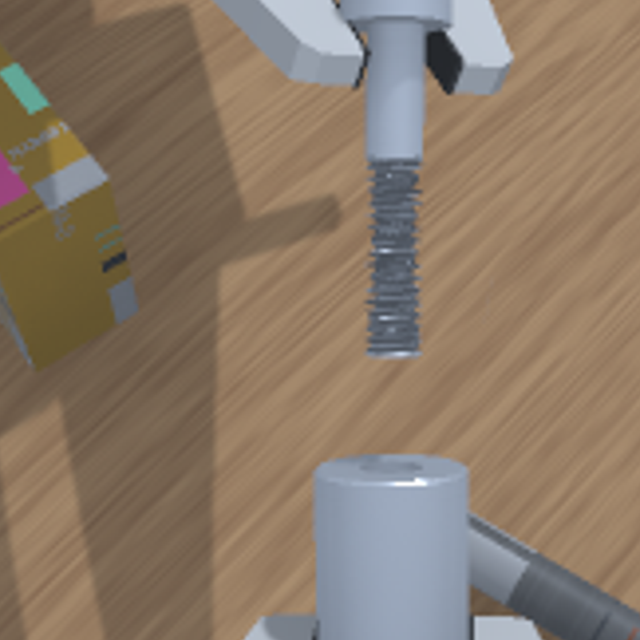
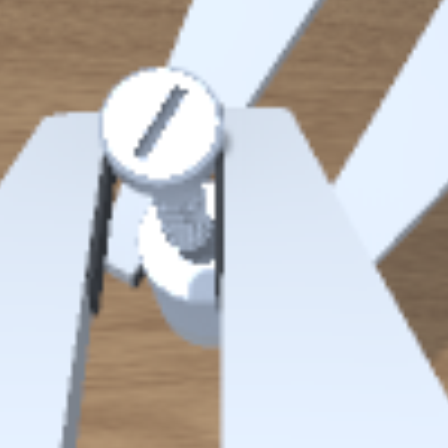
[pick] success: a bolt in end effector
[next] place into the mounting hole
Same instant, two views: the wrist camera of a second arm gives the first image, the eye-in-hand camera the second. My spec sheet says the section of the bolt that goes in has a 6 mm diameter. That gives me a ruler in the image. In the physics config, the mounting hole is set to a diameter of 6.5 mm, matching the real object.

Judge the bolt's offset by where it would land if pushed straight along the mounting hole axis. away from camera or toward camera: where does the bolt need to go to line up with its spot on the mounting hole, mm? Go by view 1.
toward camera, 2 mm
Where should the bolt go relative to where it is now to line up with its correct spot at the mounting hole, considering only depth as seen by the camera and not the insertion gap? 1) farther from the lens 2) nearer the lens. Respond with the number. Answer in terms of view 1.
2
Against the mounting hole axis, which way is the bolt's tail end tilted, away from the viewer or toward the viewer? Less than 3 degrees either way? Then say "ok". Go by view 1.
ok
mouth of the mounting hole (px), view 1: (391, 467)
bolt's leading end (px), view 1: (393, 355)
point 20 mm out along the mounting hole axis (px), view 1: (390, 270)
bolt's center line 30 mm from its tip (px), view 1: (395, 62)
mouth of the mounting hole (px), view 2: (200, 240)
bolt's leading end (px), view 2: (186, 228)
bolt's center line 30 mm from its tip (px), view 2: (167, 151)
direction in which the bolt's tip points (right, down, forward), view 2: [0.01, 0.43, 0.90]
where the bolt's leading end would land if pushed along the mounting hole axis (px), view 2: (192, 250)
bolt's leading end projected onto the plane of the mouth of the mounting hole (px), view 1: (394, 464)
